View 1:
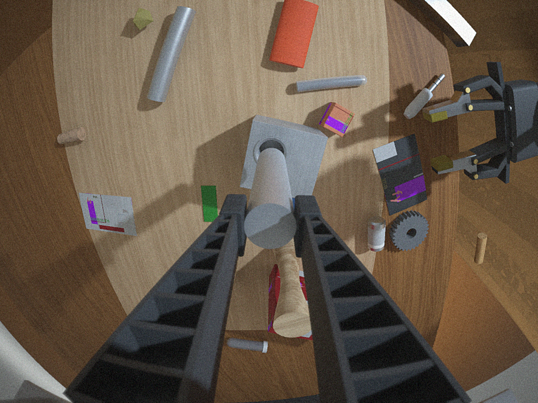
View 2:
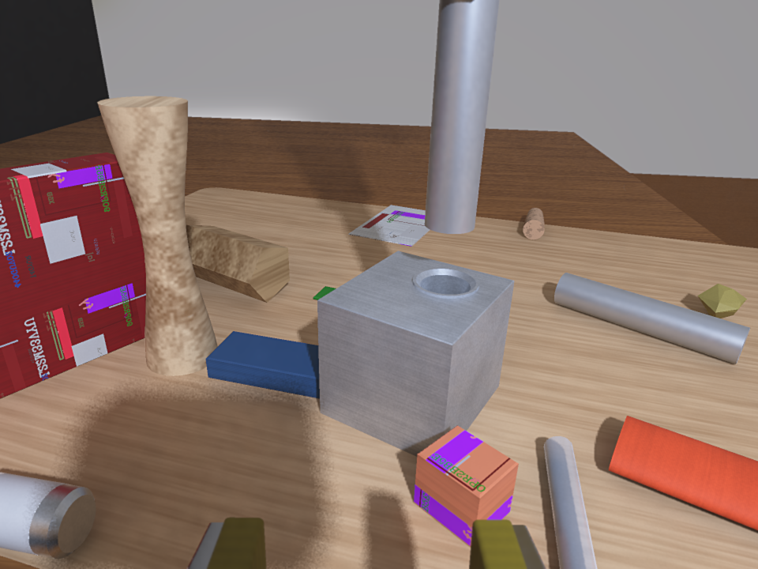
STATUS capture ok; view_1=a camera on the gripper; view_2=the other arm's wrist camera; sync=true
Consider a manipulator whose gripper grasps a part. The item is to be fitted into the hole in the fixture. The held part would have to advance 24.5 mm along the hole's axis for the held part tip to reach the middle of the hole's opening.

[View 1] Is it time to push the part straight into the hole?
Yes. It's lined up and straight, so push it straight in.

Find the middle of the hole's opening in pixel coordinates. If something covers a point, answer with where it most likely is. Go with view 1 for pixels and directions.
[271, 153]

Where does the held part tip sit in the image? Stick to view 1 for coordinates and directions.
[271, 161]

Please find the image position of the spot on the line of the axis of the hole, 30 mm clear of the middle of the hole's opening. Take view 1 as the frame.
[271, 162]

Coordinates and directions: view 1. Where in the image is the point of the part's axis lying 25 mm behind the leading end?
[271, 171]

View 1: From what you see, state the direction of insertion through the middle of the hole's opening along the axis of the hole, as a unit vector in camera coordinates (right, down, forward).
[0.01, -0.40, 0.92]

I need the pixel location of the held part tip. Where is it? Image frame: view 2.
[449, 225]

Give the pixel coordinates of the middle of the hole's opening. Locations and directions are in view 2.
[445, 281]

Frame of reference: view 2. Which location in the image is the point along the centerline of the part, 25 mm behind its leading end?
[454, 162]

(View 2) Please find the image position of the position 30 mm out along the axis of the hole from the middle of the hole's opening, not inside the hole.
[451, 212]

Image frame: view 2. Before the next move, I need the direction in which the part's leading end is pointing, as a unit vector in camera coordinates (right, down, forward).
[-0.03, 0.90, 0.43]

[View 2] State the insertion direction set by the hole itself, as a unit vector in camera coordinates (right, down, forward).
[-0.03, 0.90, 0.43]

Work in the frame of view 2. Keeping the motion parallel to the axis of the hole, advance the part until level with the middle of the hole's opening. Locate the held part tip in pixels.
[444, 281]

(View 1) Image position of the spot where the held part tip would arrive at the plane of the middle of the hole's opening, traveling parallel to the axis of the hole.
[271, 153]
